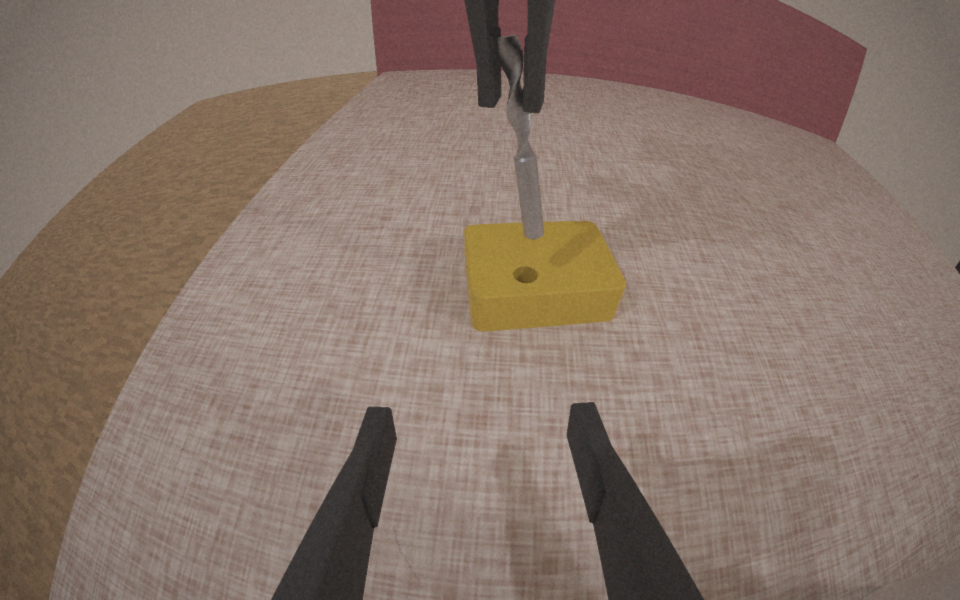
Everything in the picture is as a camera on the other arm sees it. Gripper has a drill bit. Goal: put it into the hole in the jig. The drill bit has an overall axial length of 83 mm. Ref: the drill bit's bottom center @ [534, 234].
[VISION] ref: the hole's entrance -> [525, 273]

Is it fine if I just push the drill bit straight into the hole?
No. Tilt the drill bit's upper end 11 degrees to the right, pivoting on its bottom. Move the drill bit 2 mm to the left. Then push it straight in.
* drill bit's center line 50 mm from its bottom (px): [520, 124]
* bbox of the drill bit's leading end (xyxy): [526, 230, 542, 239]
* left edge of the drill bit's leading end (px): [526, 235]
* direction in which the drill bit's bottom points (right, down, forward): [0.17, 0.72, 0.68]
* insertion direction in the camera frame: [-0.01, 0.69, 0.73]
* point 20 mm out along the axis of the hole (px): [529, 240]
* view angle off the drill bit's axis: 56 degrees
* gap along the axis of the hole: 24 mm
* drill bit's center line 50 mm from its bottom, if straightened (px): [546, 125]
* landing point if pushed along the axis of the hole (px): [529, 275]
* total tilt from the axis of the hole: 11 degrees
